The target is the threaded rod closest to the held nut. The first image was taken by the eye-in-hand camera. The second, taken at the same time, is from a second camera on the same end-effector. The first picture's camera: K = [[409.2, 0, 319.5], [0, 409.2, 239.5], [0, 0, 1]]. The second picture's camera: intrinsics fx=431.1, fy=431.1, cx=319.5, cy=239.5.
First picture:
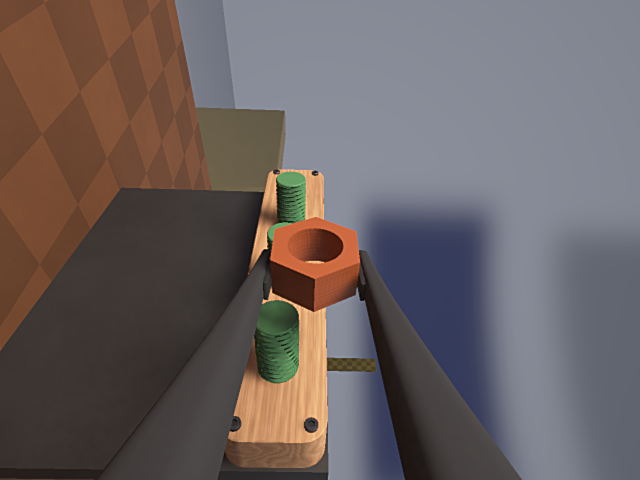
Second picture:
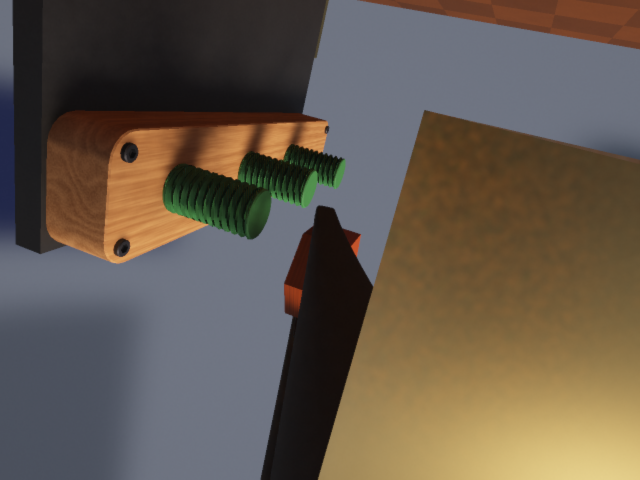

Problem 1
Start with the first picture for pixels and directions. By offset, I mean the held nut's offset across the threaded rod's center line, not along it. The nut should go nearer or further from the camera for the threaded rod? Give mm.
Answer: Nearer, 2 mm.
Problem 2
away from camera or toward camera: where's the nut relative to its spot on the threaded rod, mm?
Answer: away from camera, 2 mm
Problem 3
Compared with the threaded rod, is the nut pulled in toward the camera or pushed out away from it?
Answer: Pushed out
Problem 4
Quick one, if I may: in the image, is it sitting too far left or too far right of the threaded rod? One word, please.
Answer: right
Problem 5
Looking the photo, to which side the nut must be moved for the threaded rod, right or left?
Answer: Left
